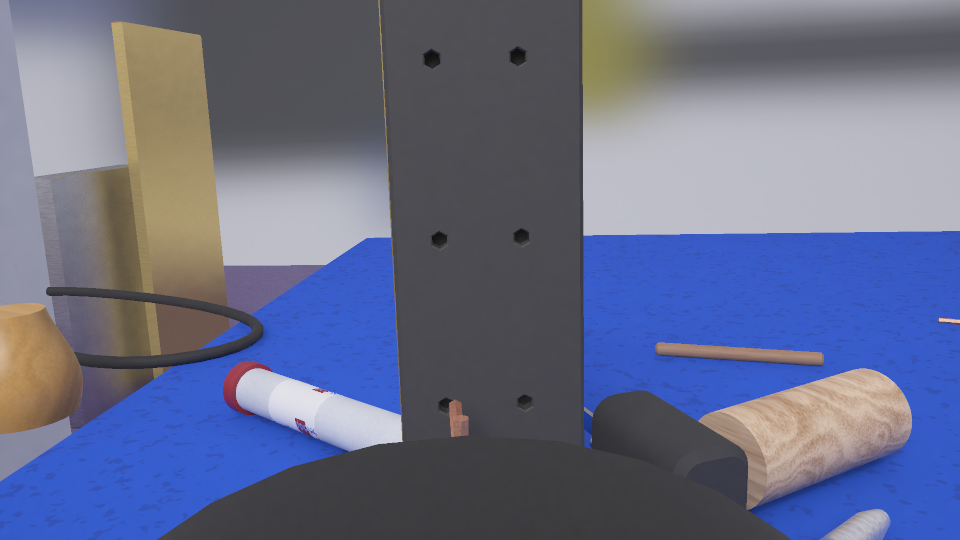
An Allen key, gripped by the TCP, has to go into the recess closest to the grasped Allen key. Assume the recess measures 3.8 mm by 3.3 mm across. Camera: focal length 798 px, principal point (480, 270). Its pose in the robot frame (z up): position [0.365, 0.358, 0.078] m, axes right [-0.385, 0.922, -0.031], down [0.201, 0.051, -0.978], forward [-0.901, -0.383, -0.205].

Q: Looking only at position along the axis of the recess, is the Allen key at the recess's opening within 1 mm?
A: No
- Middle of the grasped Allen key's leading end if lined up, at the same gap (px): (446, 418)
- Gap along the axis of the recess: 7.0 mm

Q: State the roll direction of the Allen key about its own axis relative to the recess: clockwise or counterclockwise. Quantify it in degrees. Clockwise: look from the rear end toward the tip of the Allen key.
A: Clockwise, 2°

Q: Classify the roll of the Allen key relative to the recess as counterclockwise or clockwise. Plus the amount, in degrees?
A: Clockwise, 2°

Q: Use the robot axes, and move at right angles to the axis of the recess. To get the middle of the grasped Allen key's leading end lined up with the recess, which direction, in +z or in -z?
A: -z

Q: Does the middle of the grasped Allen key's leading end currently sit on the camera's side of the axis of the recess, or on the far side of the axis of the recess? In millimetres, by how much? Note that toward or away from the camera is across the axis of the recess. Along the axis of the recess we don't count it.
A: Camera's side, 3.0 mm

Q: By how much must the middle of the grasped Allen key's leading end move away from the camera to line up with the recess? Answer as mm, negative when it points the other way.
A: 3.0

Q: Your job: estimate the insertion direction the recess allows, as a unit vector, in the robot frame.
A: [-0.91, -0.42, 0.00]

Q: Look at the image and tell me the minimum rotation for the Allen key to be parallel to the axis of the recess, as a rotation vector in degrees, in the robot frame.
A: [1, -1, -2]
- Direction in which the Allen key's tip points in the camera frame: [-0.06, -0.23, 0.97]
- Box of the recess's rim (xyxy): [439, 399, 453, 413]
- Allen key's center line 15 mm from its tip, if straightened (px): (455, 432)

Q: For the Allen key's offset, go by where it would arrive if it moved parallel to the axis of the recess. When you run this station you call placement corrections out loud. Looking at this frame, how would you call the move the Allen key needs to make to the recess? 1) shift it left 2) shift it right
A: 1

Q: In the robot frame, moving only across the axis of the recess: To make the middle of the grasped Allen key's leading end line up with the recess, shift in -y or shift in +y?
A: -y
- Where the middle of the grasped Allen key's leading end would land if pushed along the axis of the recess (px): (455, 394)

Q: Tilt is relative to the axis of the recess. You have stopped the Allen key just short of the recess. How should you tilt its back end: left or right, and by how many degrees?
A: Left, 2°

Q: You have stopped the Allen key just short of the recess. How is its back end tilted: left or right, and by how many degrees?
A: Right, 2°
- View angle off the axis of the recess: 21°
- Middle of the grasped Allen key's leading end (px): (455, 405)

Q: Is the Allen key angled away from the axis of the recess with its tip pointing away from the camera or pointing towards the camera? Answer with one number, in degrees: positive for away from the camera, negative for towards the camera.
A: -1
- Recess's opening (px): (446, 406)
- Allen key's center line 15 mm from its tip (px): (457, 434)
